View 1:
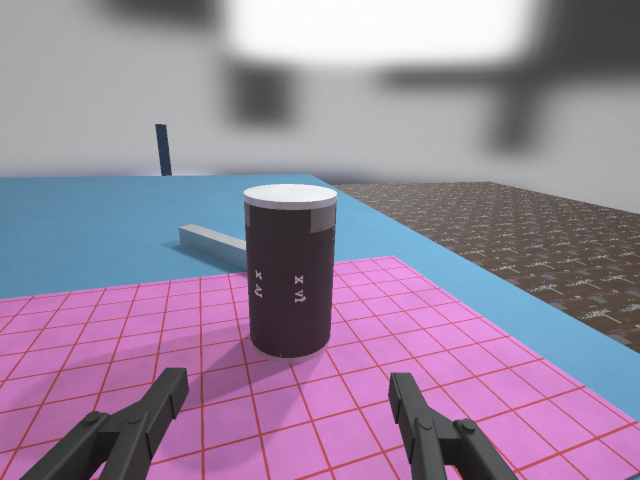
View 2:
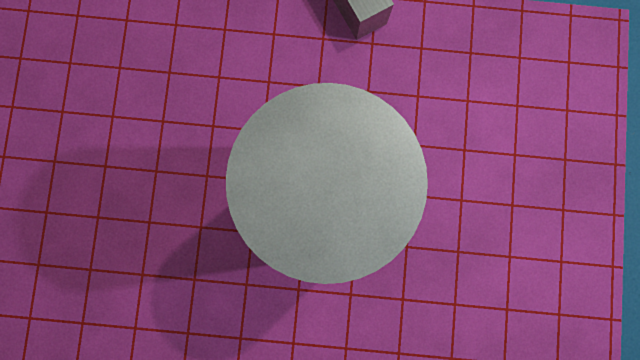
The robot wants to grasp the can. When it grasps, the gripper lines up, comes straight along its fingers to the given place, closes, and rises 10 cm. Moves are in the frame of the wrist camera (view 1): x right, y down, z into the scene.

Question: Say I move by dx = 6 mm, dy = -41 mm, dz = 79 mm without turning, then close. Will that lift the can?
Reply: No.

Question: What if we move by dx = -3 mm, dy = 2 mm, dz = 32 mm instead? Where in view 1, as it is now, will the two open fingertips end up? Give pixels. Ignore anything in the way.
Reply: [206, 358] and [371, 362]

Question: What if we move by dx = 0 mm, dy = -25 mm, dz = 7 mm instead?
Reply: [194, 317] and [385, 322]

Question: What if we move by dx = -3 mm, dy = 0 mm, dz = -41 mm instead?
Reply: [126, 435] and [407, 441]
